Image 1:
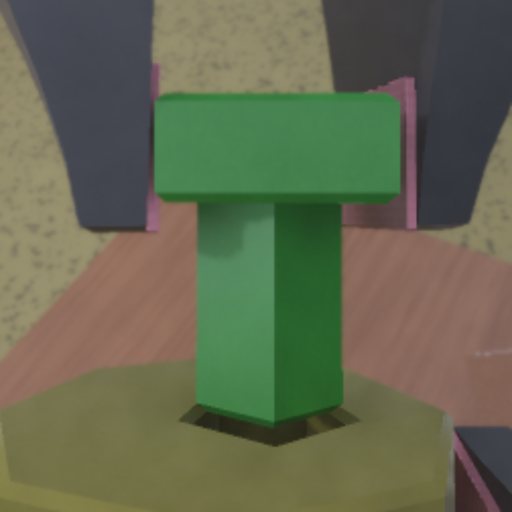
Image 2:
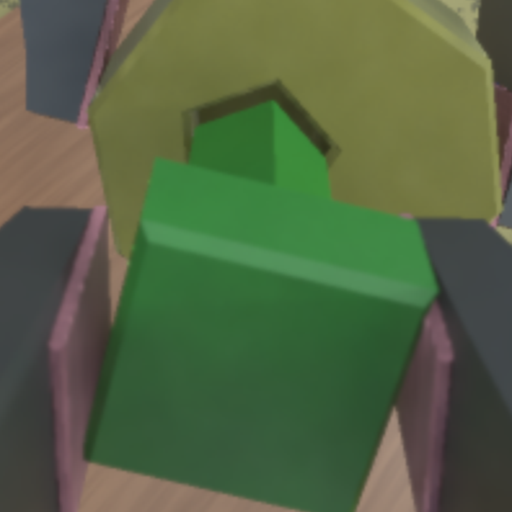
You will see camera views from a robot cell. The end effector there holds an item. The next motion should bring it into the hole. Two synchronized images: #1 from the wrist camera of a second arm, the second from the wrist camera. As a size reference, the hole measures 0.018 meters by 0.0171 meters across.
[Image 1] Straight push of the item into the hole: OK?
Yes. It's lined up and straight, so guide it straight in.
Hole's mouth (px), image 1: x=267, y=410
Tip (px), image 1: x=267, y=405
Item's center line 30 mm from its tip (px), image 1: x=268, y=144
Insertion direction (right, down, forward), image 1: [0.00, 1.00, -0.04]
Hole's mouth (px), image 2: x=255, y=154
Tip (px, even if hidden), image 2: x=255, y=157
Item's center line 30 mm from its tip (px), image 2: x=251, y=347
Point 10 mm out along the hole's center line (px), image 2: x=254, y=203
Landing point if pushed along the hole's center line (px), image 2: x=255, y=154
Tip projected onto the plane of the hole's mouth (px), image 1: x=267, y=410
